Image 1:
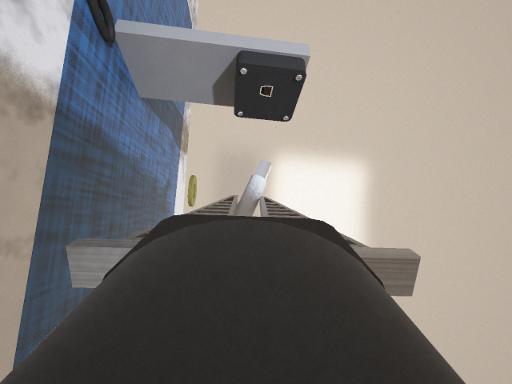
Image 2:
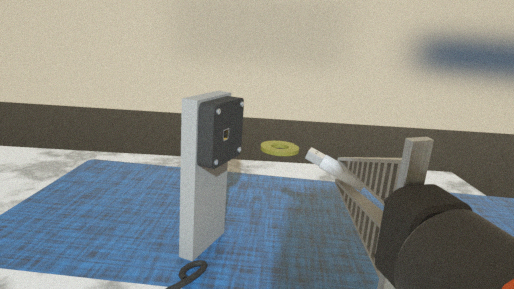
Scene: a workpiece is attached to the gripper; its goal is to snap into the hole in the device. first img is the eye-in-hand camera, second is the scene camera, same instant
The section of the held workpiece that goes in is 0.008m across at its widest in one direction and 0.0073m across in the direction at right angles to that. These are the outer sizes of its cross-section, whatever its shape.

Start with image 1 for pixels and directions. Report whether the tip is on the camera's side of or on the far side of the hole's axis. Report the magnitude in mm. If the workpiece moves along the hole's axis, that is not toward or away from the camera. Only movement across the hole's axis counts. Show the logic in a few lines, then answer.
Image 1: tip at [265, 164], hole at [266, 91]
Image 2: tip at [307, 152], hole at [226, 134]
Let g be the gap along the axis, d the offset away from image 1's camera, and s the offset to the right in image 1
s ≈ -0.1 mm
In image 1 it looks 42.6 mm out along the axis: 0.66 g + 0.75 d = 42.6
In image 2 it looks 60.8 mm out along the axis: 0.9 g + 0.4 d - 0.19 s = 60.8
Solving: g = 69.5 mm, d = -4.3 mm
=> 4.3 mm to the camera's side
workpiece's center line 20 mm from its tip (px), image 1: [254, 190]
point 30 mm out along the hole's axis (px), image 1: [266, 120]
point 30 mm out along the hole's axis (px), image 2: [260, 141]
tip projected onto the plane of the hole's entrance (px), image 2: [223, 136]
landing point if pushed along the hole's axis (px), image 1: [266, 86]

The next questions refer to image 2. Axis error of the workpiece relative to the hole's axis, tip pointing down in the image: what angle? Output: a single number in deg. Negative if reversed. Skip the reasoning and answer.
-19

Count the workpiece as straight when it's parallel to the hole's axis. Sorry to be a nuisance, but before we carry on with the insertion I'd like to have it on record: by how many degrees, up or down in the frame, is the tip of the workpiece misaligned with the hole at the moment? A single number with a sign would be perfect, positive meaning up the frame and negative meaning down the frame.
+19°
